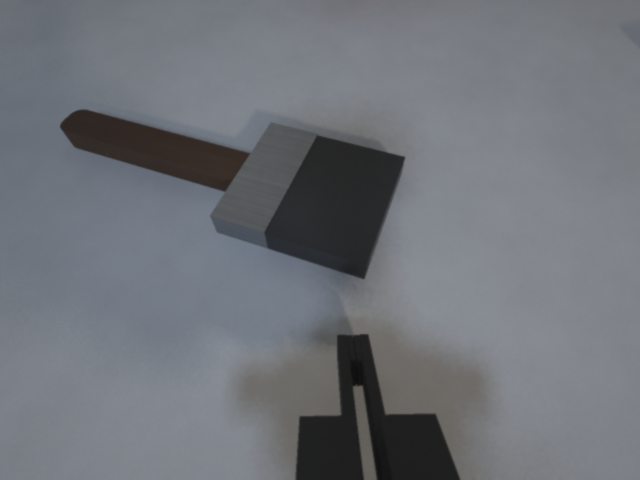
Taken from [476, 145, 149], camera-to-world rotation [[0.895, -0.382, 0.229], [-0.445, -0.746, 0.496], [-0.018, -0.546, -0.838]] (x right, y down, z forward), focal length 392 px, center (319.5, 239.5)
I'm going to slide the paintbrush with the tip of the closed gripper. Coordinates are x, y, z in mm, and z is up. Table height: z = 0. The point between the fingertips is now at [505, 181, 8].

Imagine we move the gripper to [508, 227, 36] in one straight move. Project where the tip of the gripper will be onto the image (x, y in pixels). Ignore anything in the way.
[303, 208]

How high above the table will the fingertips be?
36 mm

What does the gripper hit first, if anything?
Nothing
